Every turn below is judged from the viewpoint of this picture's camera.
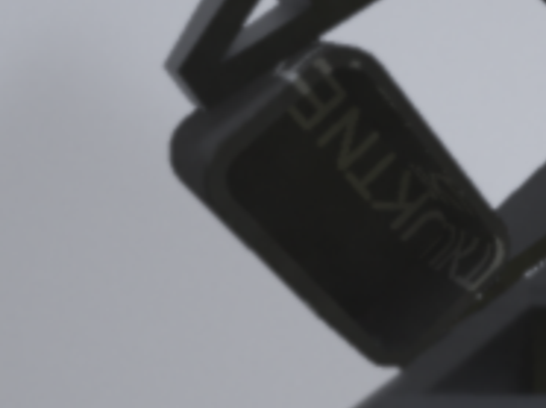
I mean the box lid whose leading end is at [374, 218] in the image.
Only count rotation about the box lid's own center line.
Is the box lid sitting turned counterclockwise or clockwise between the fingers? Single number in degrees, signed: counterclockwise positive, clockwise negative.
7
